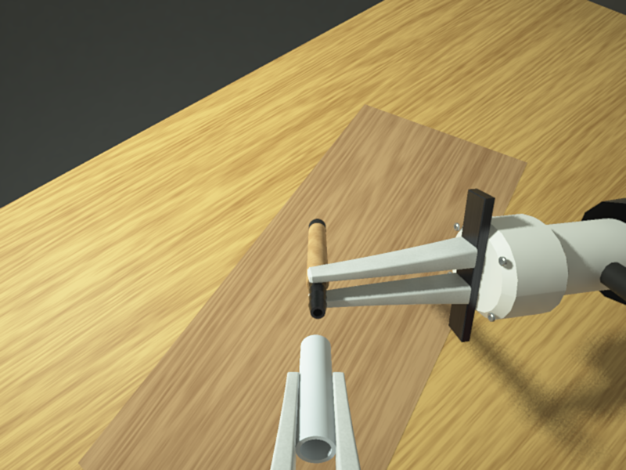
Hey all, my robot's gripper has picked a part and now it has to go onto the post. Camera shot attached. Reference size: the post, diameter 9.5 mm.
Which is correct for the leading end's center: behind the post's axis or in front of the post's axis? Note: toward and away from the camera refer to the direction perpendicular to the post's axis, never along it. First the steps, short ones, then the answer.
Leading end at (315, 346), post at (317, 312)
Gap along the axis ≈ 22.0 mm
Pushed straight on, it lands at (315, 315)
Its miss has a component of 2.2 px away from the viewer
Scale that way ≈ 1.71 px/mm
Offset = 2.2 / 1.71 = 1.3 mm
=> Behind
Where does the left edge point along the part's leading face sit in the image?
(301, 346)
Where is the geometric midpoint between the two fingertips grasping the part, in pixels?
(315, 379)
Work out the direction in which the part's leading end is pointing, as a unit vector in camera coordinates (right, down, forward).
[0.01, -0.41, 0.91]
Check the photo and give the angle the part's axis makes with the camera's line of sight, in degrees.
42°
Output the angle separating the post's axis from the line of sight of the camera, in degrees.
36°
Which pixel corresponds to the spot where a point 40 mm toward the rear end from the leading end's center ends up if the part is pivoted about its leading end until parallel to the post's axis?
(315, 430)
